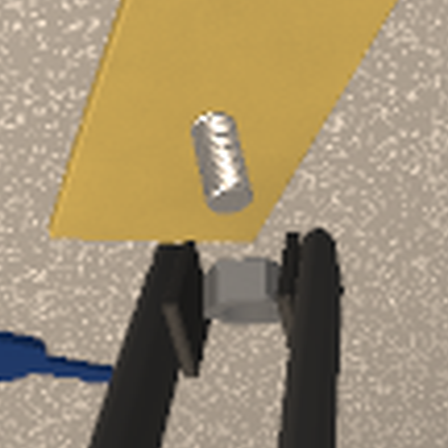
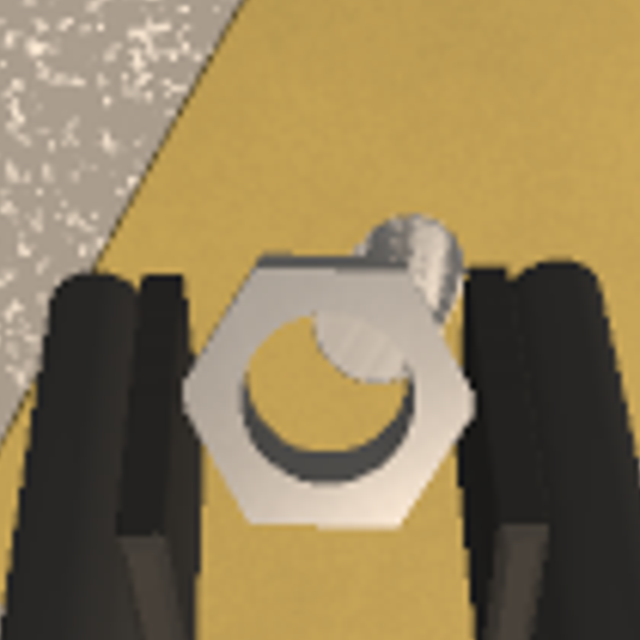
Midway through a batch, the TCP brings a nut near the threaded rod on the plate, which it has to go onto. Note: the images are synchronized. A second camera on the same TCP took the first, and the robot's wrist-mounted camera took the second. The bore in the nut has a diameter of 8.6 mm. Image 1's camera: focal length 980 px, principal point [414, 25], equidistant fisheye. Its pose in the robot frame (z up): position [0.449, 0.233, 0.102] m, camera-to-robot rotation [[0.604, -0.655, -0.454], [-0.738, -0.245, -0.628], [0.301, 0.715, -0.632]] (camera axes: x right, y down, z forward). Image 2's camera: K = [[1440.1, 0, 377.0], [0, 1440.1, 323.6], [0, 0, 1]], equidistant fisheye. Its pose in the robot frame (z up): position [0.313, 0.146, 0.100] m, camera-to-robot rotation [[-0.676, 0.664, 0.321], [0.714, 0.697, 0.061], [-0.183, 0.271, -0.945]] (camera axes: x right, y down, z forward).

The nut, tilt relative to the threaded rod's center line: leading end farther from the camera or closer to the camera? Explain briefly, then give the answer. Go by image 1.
If it were straight, the nut would be seen about 62° from end-on
It's seen about 71° from end-on
Its tail end leans 71 - 62 = 9° farther from the camera, so its leading end points closer to the camera
So: Closer

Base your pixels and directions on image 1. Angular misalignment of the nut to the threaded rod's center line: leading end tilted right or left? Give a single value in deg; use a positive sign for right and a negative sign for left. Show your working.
Leading end at [247, 271]
10 mm back along its center line: [249, 333]
If it were straight, that would be at [262, 327]
The difference has a component of 13.5 px left
At about 6.59 px/mm, that's 13.5 / 6.59 = 2.0 mm
Its tail end leans asin(2.0 / 10) = 12° that way, so its leading end points right
So: 12
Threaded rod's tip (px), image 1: [230, 201]
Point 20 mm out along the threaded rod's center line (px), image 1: [256, 309]
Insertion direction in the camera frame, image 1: [-0.30, -0.71, 0.63]
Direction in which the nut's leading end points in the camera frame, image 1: [-0.09, -0.83, 0.54]
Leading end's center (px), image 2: [327, 374]
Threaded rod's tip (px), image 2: [372, 325]
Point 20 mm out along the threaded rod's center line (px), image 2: [295, 436]
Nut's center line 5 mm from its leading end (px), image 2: [327, 392]
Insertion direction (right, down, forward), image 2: [0.18, -0.27, 0.95]
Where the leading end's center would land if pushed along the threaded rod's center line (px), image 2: [371, 311]
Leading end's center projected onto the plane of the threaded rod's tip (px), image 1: [231, 204]

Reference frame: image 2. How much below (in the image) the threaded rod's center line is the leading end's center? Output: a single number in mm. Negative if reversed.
-0.9

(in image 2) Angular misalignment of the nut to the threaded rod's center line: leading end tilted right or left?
Left

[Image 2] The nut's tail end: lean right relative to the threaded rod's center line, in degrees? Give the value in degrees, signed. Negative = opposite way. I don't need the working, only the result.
13
